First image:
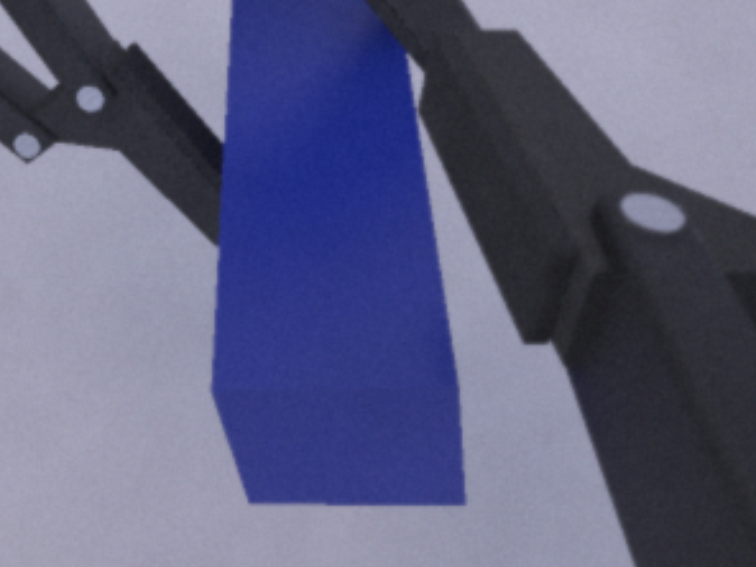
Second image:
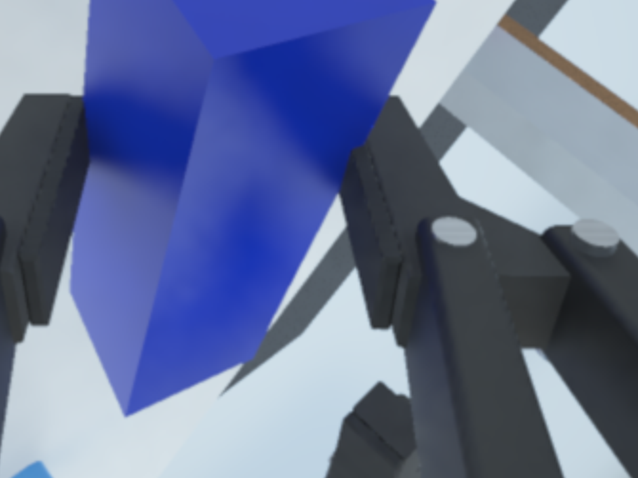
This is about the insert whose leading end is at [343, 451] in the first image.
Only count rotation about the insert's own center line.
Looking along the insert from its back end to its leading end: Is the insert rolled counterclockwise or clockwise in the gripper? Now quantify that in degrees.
29° counterclockwise

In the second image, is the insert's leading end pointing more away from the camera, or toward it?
away
